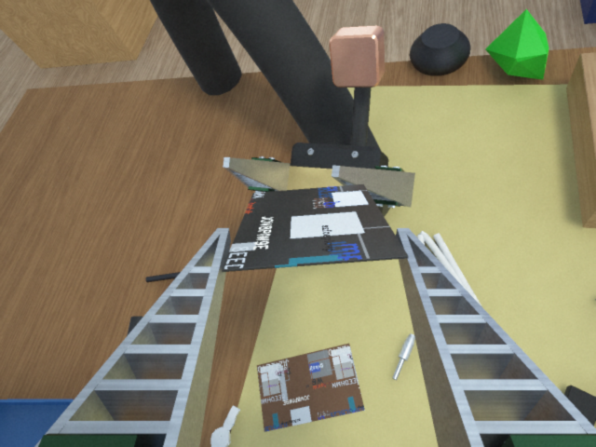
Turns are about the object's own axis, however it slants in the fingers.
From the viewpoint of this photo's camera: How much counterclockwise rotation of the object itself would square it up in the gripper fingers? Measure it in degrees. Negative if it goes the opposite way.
-5
